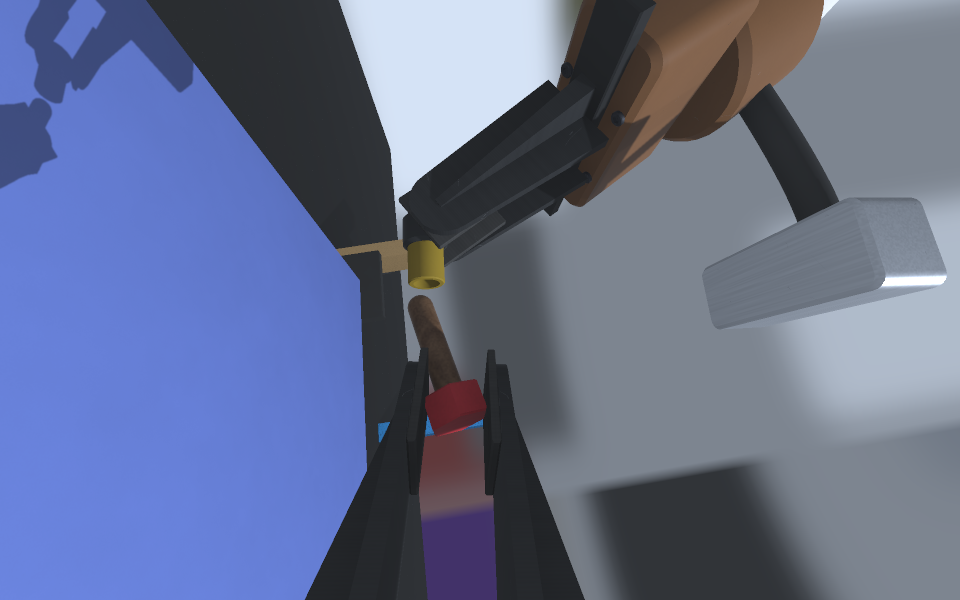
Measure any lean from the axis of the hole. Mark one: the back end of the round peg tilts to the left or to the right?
right
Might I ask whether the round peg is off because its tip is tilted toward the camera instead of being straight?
No
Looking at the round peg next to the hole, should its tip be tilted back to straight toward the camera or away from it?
Its tip should be tilted back toward the camera.
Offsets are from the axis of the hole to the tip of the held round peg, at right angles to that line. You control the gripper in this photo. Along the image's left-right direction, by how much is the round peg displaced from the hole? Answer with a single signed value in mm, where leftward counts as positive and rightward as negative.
+3.2 mm
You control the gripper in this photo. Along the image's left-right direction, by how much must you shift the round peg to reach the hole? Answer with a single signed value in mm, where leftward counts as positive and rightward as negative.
-3.2 mm
